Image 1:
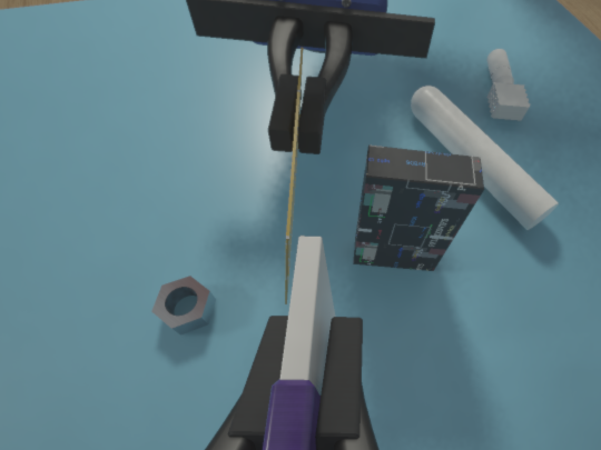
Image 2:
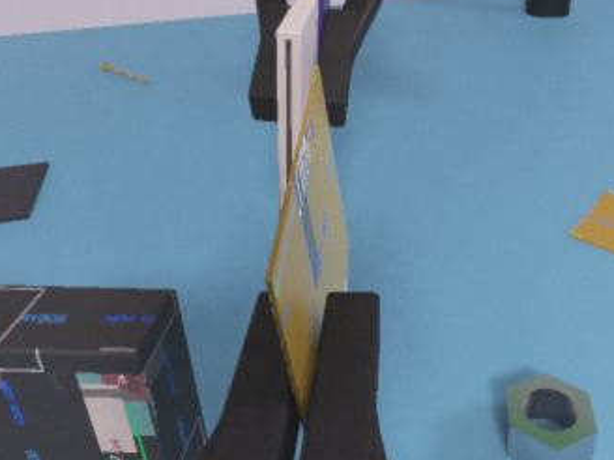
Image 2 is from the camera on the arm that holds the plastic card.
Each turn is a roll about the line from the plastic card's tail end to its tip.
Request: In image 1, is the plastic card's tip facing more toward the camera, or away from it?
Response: toward

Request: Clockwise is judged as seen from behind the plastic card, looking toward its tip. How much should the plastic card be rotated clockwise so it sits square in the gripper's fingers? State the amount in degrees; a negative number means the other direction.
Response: 6

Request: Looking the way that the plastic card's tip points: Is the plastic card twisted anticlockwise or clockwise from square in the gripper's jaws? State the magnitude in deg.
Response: anticlockwise, 6°

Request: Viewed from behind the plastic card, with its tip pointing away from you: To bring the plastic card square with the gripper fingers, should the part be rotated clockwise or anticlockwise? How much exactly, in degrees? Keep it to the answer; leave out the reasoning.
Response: clockwise, 6°
